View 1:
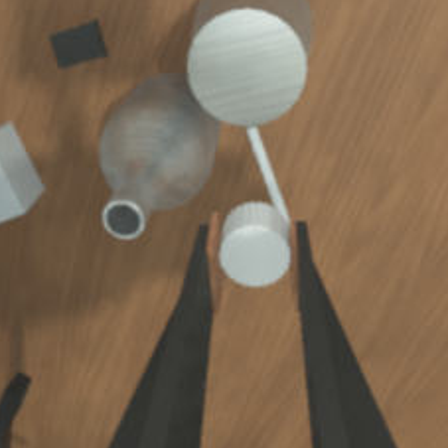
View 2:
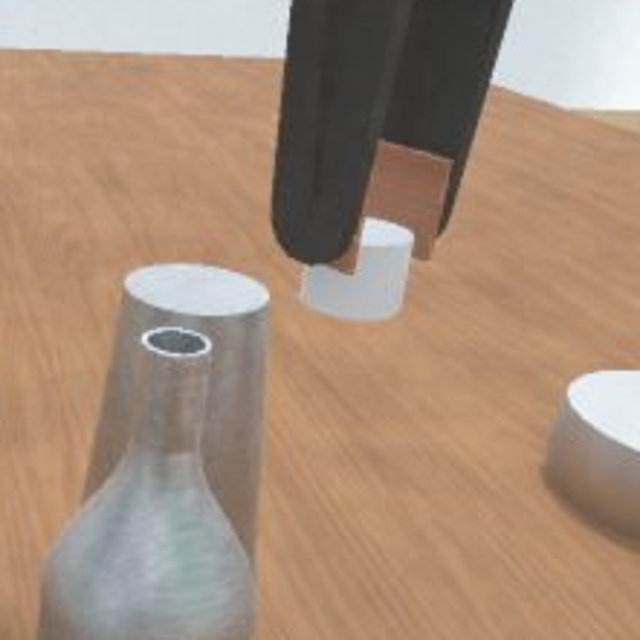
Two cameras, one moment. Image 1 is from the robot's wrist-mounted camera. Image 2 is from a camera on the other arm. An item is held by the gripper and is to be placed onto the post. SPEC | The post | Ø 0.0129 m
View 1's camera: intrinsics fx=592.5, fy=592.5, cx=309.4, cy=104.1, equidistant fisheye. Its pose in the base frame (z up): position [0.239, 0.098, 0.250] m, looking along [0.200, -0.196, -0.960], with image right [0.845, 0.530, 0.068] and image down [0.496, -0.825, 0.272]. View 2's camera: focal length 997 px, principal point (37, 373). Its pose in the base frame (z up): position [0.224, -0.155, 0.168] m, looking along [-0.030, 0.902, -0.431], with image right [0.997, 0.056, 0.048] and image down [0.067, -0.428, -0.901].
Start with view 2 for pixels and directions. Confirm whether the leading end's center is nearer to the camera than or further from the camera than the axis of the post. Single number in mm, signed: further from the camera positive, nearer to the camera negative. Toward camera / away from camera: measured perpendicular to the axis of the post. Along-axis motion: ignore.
25.2
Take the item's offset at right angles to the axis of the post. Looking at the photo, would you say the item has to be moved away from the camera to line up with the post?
No
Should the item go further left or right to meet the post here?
left
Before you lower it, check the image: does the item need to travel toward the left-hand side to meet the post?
Yes
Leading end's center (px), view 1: (256, 231)
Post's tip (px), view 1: (123, 220)
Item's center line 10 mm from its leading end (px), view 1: (255, 248)
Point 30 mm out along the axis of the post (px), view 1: (97, 274)
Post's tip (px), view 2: (176, 341)
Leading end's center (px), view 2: (349, 302)
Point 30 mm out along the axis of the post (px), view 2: (196, 176)
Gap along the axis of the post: 2.8 mm
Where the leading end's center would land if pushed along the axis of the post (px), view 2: (346, 315)
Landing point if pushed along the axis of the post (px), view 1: (256, 227)
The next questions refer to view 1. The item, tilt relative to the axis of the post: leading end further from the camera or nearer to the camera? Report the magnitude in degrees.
Further, 1 degree
